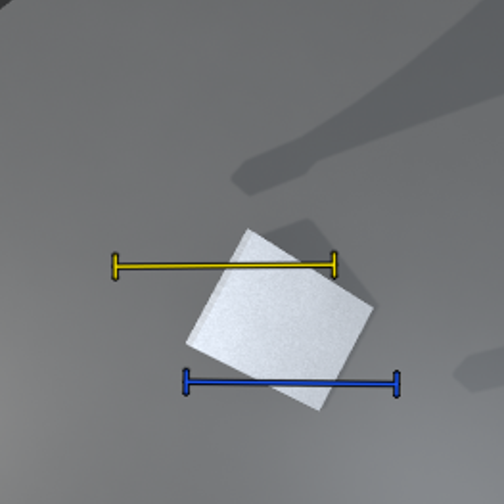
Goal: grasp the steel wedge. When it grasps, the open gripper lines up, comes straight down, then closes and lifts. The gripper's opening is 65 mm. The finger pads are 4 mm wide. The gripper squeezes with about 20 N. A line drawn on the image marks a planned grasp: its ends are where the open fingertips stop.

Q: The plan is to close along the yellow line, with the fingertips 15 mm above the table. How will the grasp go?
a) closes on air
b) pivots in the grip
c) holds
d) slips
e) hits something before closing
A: d
